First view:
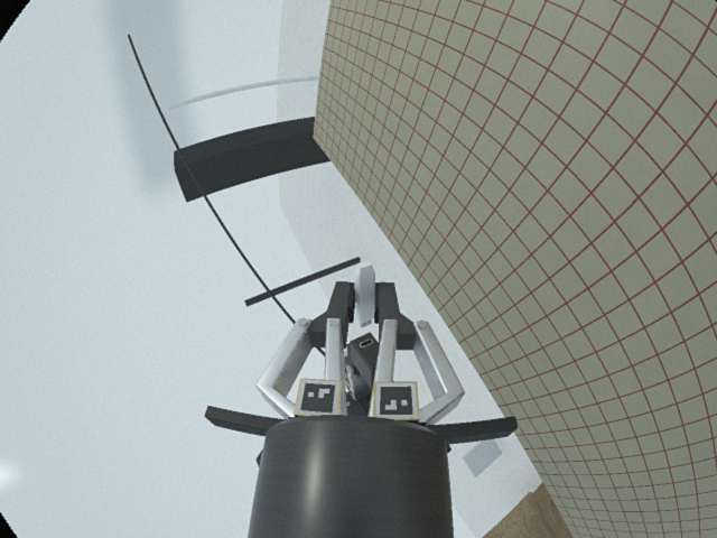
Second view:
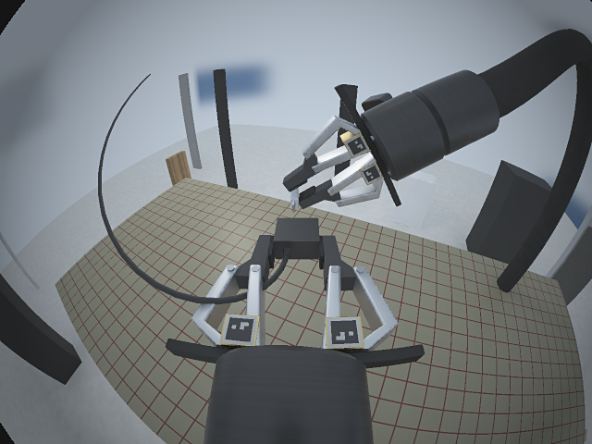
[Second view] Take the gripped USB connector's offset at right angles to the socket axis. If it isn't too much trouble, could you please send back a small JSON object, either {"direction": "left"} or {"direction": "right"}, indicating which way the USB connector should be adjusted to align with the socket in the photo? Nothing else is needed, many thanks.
{"direction": "left"}
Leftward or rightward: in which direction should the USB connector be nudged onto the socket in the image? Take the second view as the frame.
Leftward
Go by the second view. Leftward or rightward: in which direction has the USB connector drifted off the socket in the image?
Rightward
